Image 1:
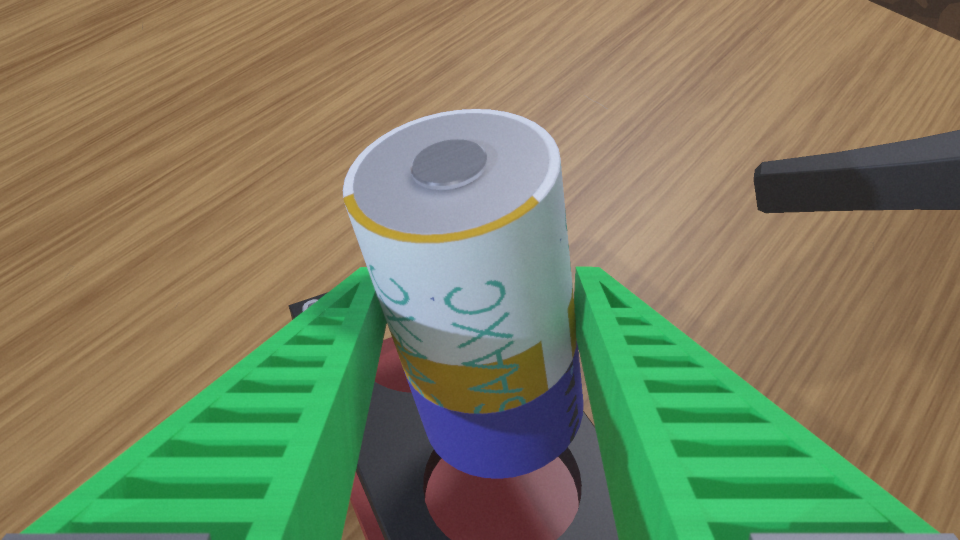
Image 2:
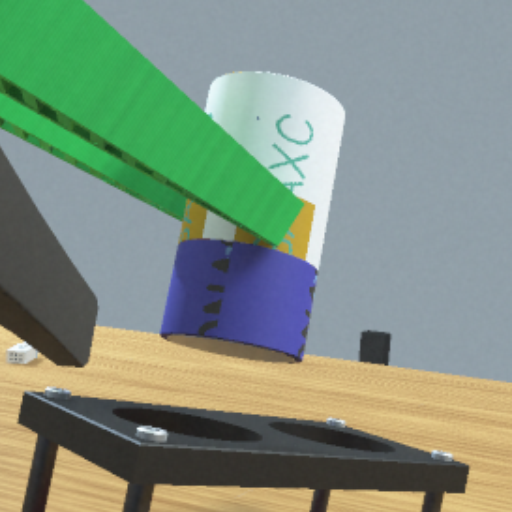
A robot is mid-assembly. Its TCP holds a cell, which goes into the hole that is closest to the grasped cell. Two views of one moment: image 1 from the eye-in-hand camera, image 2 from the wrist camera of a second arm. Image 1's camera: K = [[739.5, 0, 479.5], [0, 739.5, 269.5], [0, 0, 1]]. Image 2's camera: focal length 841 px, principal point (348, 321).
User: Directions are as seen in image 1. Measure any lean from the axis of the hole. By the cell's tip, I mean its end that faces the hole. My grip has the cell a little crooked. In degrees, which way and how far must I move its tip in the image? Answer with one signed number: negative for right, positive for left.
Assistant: 8.7°

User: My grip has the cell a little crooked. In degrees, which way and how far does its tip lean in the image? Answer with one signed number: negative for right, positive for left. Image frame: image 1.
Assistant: -8.7°

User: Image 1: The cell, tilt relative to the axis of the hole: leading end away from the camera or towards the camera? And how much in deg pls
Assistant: 0.0°

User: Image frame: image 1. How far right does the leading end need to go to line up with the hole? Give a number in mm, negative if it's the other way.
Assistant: 0

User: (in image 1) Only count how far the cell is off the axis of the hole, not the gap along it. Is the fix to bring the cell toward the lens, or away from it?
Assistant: Toward the lens, 6 mm.
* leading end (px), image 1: (502, 407)
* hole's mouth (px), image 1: (502, 480)
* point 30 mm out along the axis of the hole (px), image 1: (505, 398)
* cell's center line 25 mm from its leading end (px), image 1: (485, 327)
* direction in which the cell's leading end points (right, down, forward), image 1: [0.15, 0.72, 0.68]
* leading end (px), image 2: (231, 350)
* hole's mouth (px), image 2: (188, 424)
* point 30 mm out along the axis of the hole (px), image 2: (215, 294)
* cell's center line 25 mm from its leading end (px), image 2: (251, 245)
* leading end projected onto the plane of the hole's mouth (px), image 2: (215, 428)
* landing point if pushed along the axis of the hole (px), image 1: (501, 456)

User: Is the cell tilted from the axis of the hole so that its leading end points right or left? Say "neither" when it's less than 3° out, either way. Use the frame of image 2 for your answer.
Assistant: neither

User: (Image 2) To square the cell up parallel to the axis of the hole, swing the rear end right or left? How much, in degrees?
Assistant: 0.9° right
